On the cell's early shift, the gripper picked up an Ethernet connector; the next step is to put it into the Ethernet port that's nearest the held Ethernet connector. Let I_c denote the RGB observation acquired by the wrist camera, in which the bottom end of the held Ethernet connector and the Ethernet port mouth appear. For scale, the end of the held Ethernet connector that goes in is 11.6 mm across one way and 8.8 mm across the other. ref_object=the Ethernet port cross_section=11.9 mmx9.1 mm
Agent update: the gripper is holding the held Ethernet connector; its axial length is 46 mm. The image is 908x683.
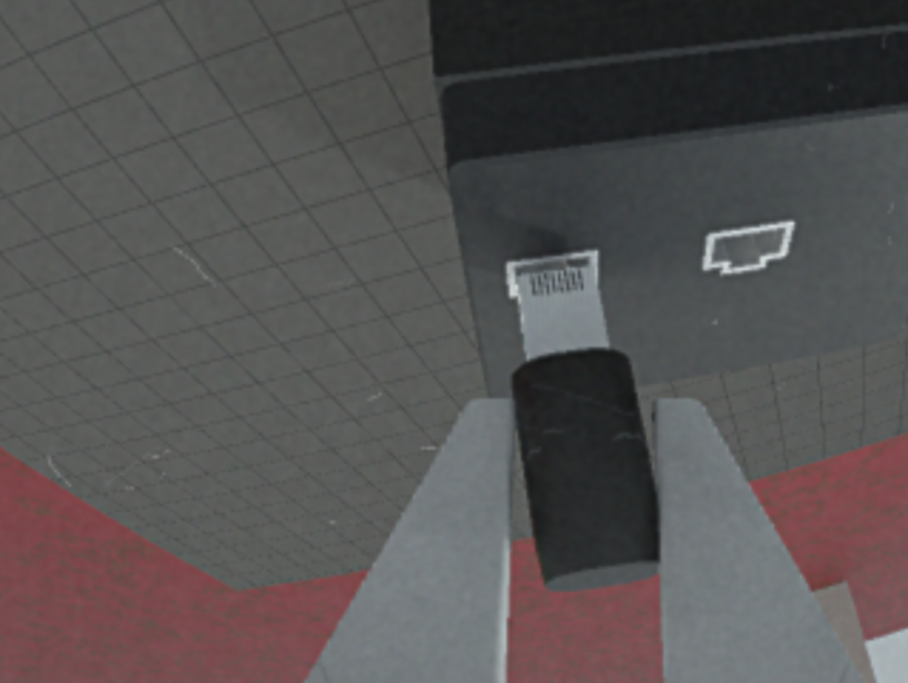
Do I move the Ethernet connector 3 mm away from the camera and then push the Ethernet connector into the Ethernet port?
No. Swing the Ethernet connector's rear end 6° towards the camera, pivoting on its tip. Then make that move, and push it straight in.
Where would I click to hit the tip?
[554, 280]
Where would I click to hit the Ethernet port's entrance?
[553, 274]
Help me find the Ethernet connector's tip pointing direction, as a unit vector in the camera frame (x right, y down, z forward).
[-0.16, -0.78, 0.60]
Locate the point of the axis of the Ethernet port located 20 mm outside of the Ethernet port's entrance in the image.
[573, 385]
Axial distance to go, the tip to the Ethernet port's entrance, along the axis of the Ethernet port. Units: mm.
3 mm
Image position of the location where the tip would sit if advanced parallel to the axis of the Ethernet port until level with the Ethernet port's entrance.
[551, 262]
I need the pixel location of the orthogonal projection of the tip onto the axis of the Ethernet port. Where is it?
[556, 291]
